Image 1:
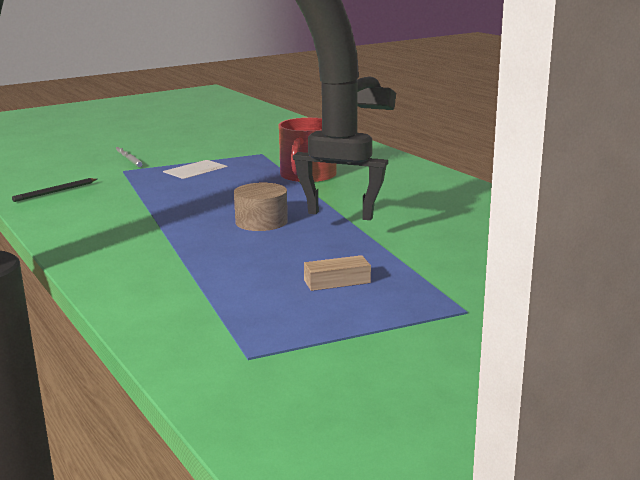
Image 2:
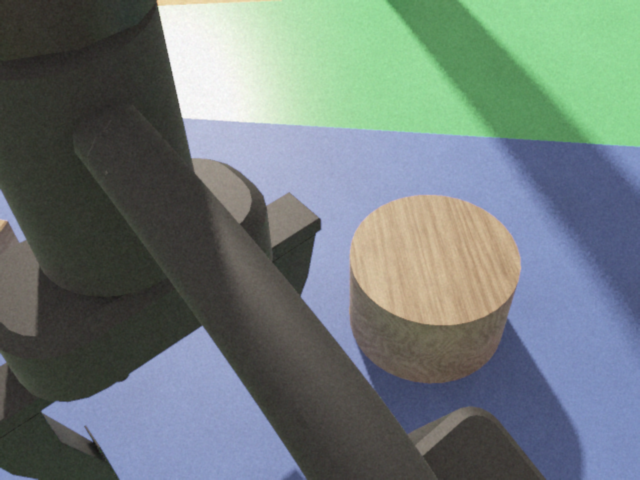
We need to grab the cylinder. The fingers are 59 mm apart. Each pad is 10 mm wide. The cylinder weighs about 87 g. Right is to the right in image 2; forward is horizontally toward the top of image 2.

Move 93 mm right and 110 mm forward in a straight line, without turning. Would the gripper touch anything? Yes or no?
Yes
